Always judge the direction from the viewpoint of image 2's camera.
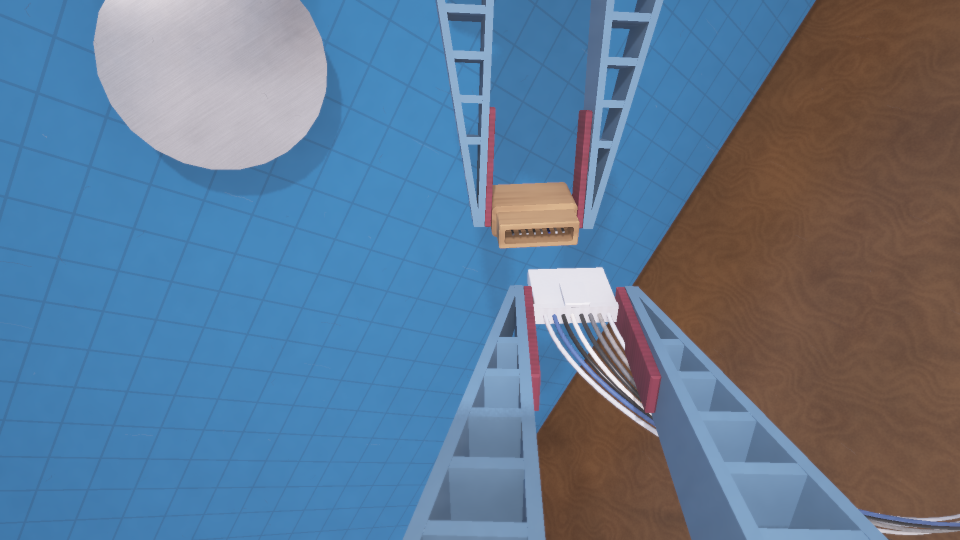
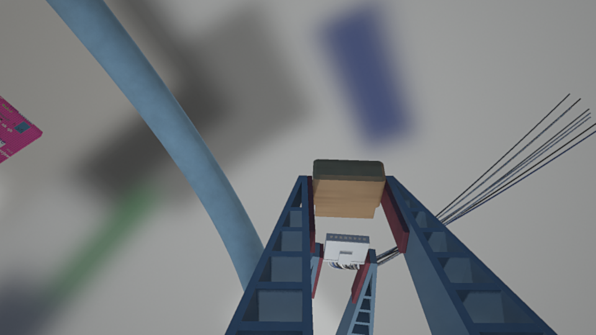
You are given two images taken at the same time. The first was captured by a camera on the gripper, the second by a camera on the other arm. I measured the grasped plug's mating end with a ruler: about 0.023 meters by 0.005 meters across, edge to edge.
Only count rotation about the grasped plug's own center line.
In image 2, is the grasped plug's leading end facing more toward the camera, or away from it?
Toward
